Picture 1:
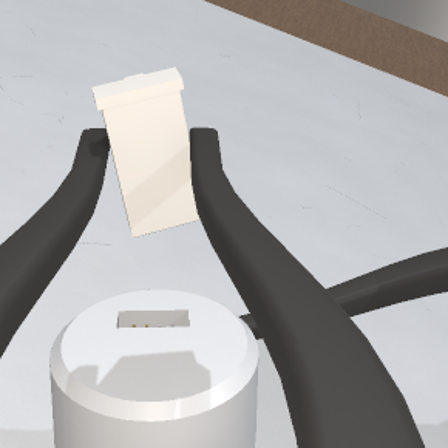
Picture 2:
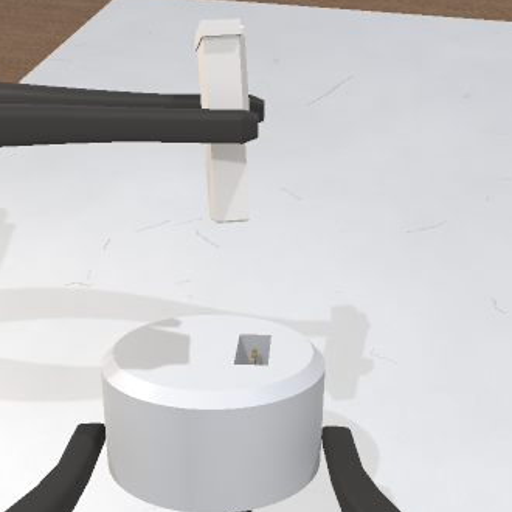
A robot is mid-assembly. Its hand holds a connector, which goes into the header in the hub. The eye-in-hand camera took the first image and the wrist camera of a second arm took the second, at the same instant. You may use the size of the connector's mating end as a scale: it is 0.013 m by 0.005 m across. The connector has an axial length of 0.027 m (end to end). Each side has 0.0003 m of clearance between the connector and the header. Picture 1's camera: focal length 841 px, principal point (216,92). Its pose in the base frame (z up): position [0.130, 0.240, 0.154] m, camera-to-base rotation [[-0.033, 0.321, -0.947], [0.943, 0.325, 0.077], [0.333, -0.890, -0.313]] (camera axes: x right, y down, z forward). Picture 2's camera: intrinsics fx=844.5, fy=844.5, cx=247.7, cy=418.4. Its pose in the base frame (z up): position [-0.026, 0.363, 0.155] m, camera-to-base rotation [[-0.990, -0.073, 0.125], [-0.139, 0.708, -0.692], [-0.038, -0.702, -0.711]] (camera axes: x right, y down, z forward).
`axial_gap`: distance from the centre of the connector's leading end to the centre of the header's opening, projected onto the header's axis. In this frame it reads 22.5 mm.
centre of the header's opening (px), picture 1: (153,318)
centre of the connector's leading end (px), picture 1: (166,222)
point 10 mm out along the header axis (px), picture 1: (152,272)
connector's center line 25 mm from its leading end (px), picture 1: (139,95)
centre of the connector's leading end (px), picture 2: (228,220)
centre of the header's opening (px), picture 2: (253,349)
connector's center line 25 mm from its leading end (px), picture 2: (217,46)
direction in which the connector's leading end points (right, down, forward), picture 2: [0.06, 0.96, 0.28]
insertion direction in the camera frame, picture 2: [-0.01, 0.89, 0.45]
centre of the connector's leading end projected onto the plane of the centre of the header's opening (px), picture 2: (229,354)
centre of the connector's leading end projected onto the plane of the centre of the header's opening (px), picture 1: (167,330)
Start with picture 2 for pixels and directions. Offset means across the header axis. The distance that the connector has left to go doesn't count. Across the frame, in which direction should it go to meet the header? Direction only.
right
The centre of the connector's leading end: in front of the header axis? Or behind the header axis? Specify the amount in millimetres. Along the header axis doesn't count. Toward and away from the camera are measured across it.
in front, 2.4 mm
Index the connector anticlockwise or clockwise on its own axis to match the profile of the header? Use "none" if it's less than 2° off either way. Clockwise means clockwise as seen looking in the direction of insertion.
clockwise
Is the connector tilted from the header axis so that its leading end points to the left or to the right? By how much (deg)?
right, 4°
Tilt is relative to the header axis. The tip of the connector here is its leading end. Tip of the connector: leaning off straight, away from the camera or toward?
Toward
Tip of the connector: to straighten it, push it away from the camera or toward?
Away
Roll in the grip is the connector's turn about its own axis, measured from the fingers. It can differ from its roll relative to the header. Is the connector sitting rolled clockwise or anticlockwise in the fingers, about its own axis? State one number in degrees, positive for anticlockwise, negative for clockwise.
11
